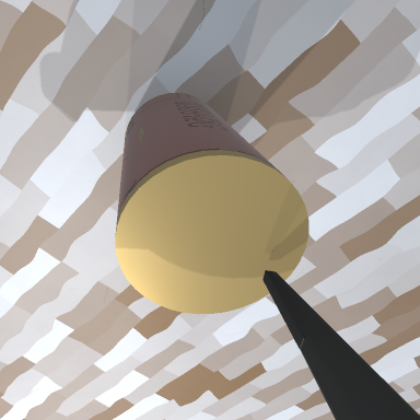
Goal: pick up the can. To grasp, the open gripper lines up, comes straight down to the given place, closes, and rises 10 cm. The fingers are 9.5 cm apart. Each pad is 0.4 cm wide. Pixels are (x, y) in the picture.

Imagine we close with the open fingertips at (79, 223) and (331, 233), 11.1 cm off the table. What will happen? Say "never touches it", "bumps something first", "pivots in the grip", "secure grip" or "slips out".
secure grip
